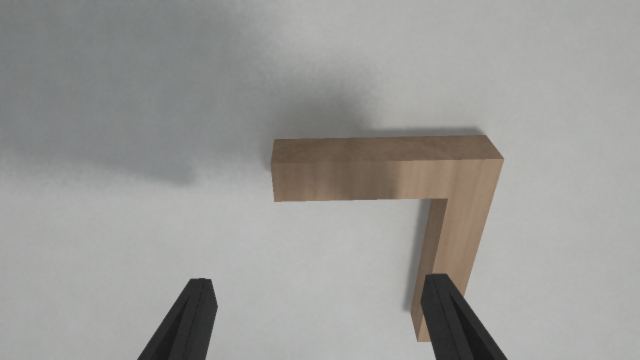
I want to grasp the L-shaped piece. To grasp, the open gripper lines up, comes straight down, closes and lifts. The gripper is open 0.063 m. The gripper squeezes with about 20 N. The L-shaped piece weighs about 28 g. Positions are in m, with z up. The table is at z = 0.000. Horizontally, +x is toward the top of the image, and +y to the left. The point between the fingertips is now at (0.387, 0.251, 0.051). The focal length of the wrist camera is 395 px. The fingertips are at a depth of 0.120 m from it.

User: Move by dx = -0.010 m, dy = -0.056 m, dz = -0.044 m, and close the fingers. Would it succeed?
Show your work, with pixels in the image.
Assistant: Open fingertips: (376, 221) and (529, 218)
Their height above the table: 0.007 m
Way in: clear.
The fingers overlap it by 0.010 m from their tips.
Width at the pads: 0.015 m
Once gripped, the pads press on it head-on.
Weight: about 28 g
Center of mass: (417, 223), 0.014 m horizontally from the middle of where it's gripped
The pads can hold that.
Answer: Yes.
